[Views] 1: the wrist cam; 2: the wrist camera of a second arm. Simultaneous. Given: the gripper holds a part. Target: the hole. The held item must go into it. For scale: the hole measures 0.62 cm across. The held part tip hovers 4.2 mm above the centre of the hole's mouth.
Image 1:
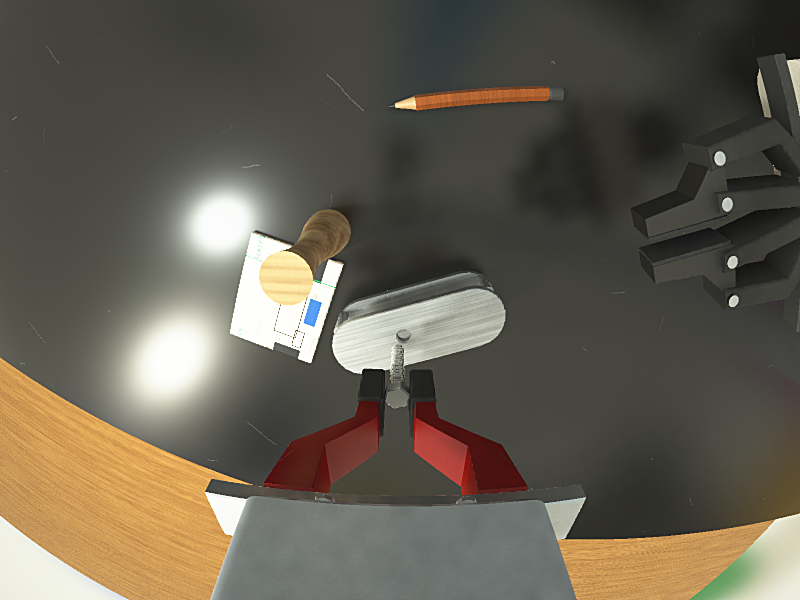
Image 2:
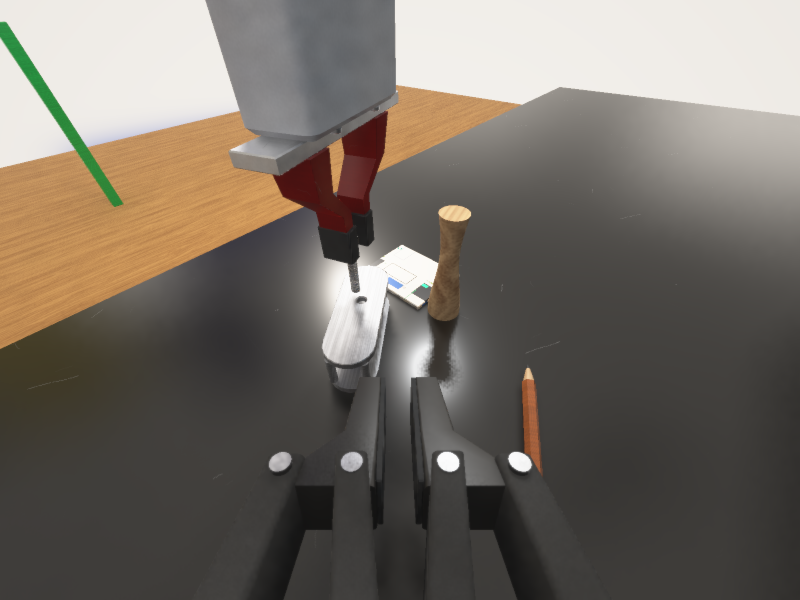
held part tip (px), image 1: [397, 349]
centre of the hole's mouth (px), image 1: [404, 336]
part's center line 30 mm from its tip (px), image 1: [397, 385]
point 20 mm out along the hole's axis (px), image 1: [404, 357]
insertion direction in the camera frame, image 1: [0.00, -0.36, 0.93]
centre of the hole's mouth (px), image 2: [361, 299]
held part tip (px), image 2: [355, 290]
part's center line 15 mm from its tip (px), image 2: [353, 271]
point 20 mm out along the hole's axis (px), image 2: [358, 275]
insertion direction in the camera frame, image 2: [0.02, 0.72, 0.69]
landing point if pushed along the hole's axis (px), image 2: [356, 295]
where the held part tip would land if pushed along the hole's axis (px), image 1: [397, 345]
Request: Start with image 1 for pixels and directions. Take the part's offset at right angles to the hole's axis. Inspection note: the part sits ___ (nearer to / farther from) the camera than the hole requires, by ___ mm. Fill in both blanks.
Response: Farther from, 5.0 mm
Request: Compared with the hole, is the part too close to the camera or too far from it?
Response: Too far
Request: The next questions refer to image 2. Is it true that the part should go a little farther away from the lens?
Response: No
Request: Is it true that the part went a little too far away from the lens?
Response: Yes
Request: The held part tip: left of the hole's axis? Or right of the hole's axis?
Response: left
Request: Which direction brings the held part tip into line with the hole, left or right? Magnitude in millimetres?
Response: right, 2.6 mm
